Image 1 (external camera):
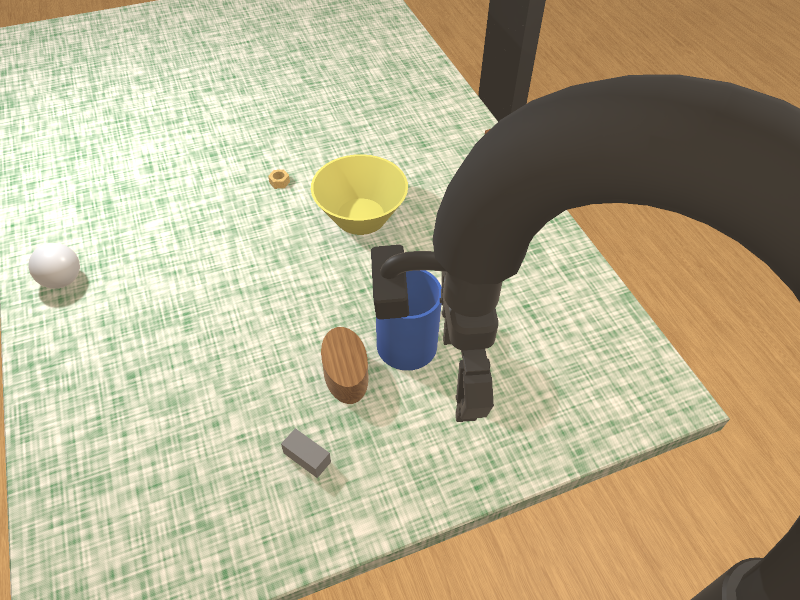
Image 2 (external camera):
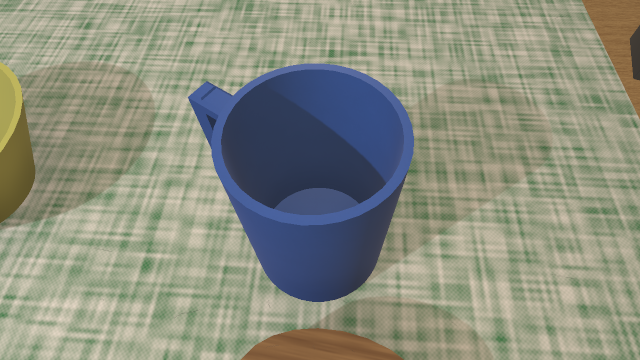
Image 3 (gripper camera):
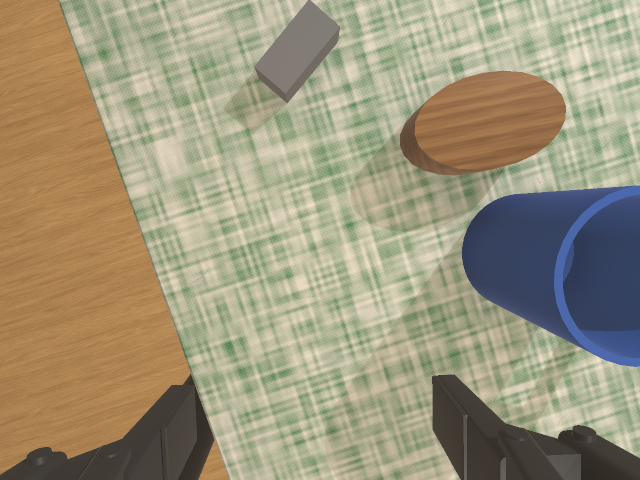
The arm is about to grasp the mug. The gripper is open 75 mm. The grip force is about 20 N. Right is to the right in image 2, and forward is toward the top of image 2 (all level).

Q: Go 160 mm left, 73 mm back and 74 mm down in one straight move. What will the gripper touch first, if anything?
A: The mug
